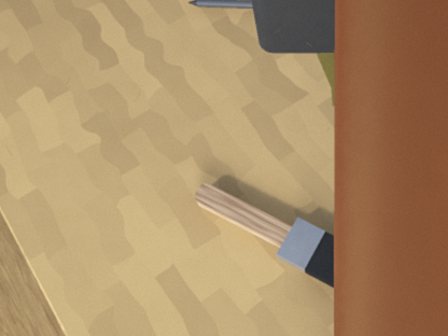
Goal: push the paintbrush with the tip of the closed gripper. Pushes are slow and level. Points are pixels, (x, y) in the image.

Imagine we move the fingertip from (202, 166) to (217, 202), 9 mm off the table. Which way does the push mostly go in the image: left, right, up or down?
down

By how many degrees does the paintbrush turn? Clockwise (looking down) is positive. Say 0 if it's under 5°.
-10
